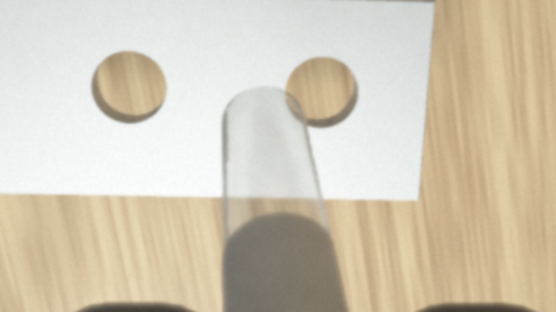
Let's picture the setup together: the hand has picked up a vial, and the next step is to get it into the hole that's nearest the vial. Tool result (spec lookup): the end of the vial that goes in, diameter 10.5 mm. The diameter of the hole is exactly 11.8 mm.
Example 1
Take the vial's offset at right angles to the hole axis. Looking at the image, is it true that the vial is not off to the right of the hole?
Yes
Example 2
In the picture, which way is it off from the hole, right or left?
left
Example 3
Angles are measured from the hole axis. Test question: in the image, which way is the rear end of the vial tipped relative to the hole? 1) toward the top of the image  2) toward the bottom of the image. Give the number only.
2
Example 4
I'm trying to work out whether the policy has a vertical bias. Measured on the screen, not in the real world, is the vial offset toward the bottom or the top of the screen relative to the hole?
Top
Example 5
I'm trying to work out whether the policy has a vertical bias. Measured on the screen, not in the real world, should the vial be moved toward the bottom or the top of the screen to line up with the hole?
Bottom
